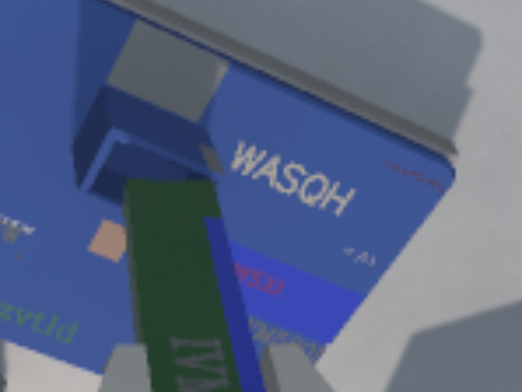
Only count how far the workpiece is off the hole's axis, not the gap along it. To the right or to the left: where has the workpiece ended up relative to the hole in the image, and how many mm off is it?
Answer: To the right, 2.4 mm

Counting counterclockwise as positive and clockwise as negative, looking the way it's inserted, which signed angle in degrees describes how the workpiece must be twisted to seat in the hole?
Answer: -23°

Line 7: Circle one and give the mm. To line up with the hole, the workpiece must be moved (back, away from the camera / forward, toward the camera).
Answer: Forward, toward the camera, 1.9 mm

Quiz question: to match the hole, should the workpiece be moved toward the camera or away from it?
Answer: Toward it

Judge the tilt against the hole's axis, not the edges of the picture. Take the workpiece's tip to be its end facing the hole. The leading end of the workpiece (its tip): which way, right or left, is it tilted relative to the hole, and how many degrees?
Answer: Right, 3°

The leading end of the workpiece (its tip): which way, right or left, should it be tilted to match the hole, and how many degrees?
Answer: Left, 3°

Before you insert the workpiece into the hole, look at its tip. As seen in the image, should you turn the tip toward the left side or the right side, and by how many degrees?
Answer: The left side, 3 degrees

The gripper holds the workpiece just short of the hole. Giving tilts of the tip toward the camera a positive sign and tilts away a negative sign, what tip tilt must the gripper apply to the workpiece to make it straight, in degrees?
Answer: -2°
